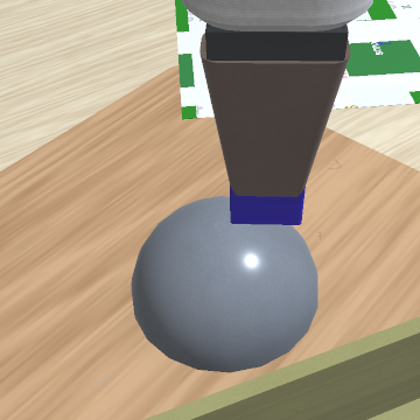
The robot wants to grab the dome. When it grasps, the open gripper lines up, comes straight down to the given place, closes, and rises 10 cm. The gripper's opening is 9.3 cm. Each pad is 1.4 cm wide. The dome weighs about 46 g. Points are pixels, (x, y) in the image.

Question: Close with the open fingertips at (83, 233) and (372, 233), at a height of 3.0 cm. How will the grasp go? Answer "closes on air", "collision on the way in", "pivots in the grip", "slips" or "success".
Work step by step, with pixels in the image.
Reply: Way in: clear.
The fingers overlap it by 0.3 cm from their tips.
They meet a corner or a slope.
That's too steep for friction to hold.
Answer: slips
